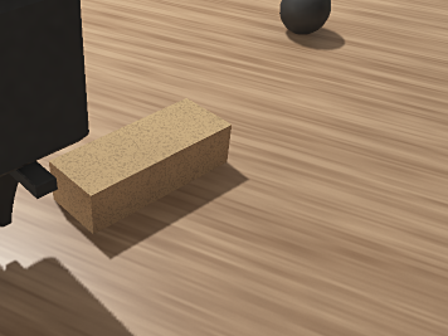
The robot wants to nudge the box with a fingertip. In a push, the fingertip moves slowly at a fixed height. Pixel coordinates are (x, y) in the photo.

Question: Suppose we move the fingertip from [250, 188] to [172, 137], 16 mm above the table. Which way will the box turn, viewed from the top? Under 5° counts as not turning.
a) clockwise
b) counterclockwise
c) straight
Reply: b
